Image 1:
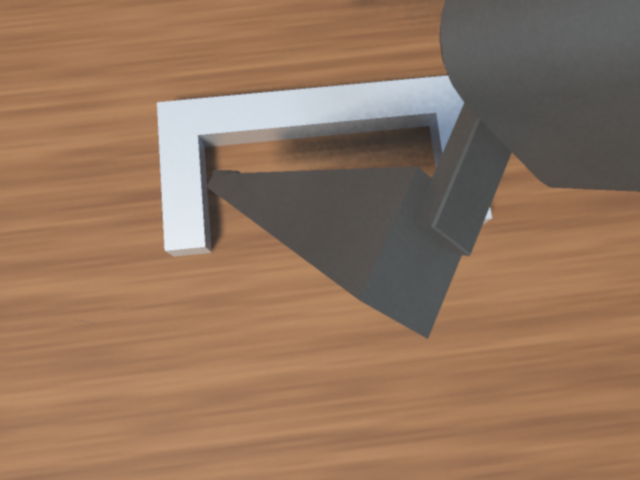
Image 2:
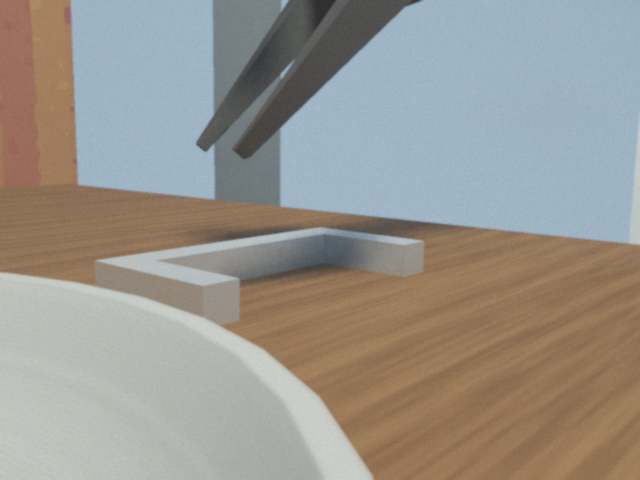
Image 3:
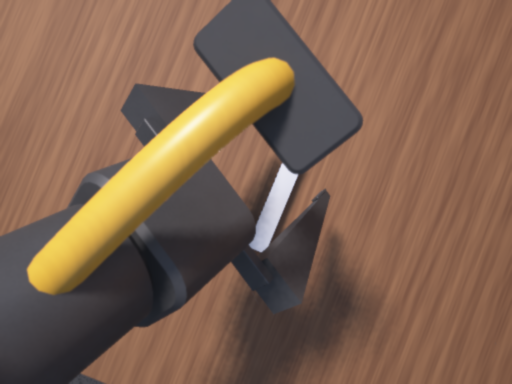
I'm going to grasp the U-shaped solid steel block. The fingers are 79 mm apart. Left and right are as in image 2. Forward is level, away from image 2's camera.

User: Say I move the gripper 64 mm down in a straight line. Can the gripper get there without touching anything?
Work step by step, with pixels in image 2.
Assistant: Path of the gripper's tip: [217, 150] to [218, 294]
Height above the table: 59 mm to -5 mm
After 58 mm, a finger hits the table at [207, 267].
Answer: No.
